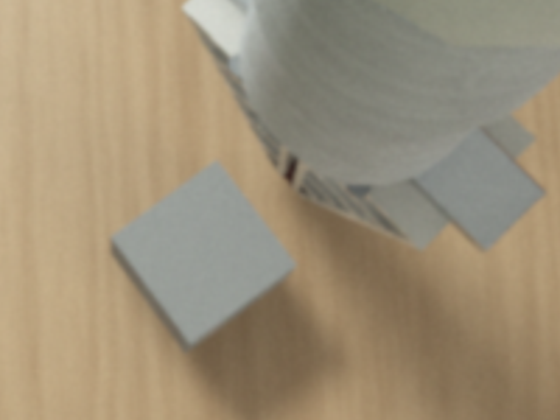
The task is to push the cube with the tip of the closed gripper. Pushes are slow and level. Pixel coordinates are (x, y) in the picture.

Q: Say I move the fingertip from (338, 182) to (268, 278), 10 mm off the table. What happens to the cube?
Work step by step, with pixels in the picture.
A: In the picture, it goes mostly down.
The center of mass is at (200, 259).
The push's line passes right of the center of mass.
Pushing down, right of the center of mass, turns it clockwise.
Answer: It slides, and turns clockwise by about 15° (seen from above).
